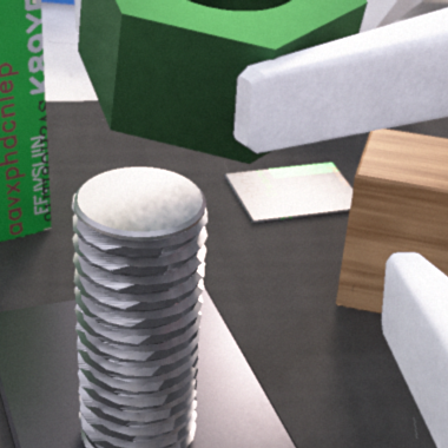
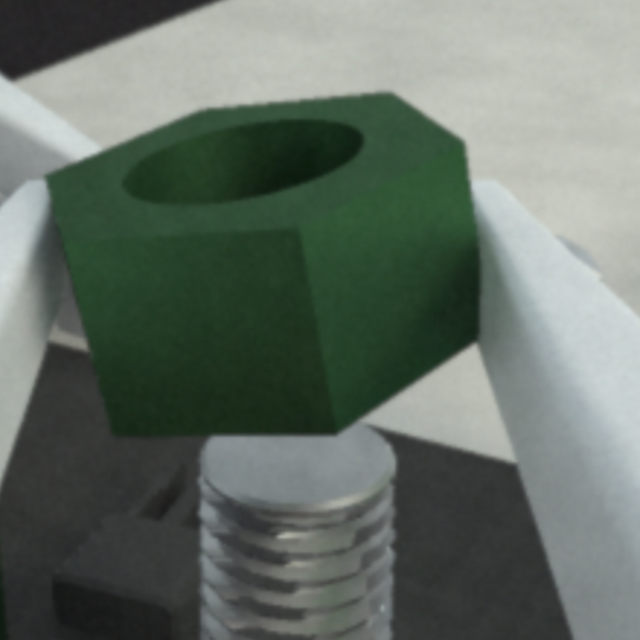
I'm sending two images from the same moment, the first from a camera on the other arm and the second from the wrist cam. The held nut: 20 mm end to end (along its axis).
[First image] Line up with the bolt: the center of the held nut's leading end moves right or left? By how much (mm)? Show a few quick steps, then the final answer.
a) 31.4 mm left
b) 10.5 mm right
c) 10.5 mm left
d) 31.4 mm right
Leading end at [205, 82], bolt at [140, 198]
Gap along the axis ≈ 19.9 mm
Pushed straight on, it lands at [200, 187]
Its miss has a component of 59.8 px right
Scale that way ≈ 5.7 px/mm
Offset = 59.8 / 5.7 = 10.5 mm
So: c

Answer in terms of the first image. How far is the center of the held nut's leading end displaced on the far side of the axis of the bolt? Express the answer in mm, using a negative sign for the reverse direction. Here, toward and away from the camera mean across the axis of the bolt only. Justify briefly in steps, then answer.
The first image: leading end at [205, 82], bolt at [140, 198]
The second image: leading end at [278, 342], bolt at [297, 453]
Let g be the gap along the axis, d the offset away from the first image's camera, and s the offset to the right in the first image
s ≈ 10.5 mm
In the first image it looks 19.2 mm out along the axis: 0.86 g + 0.51 d - 0.02 s = 19.2
In the second image it looks -2.1 mm across the axis (right is positive): 0.84 d - 0.55 s = -2.1
Solving: g = 20.0 mm, d = 4.4 mm
So: +4.4

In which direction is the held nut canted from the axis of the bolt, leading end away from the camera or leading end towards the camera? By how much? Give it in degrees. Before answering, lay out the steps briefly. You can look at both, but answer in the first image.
Leading end at [205, 82]
10 mm back along its center line: [214, 29]
If it were straight, that would be at [208, 24]
The difference has a component of 3.6 px towards the camera
At about 2.41 px/mm, that's 3.6 / 2.41 = 1.5 mm
Its upper end leans asin(1.5 / 10) = 9° that way, so its leading end points away from the camera
So: away, 9°

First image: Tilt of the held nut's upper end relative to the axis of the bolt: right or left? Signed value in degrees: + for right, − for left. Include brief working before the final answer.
Leading end at [205, 82]
10 mm back along its center line: [214, 29]
If it were straight, that would be at [208, 24]
The difference has a component of 6.1 px right
At about 6.26 px/mm, that's 6.1 / 6.26 = 1.0 mm
Its upper end leans asin(1.0 / 10) = 6° that way, so its leading end points left
So: +6
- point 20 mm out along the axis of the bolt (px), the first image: [141, 91]
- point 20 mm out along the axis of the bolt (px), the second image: [299, 298]
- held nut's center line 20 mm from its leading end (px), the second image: [243, 162]
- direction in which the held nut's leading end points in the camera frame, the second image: [0.18, 0.91, 0.37]
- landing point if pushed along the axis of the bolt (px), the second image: [277, 505]

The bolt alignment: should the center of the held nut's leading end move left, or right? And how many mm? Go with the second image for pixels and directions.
right, 2.2 mm

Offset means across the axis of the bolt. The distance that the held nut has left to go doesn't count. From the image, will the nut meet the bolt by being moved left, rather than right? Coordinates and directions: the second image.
No
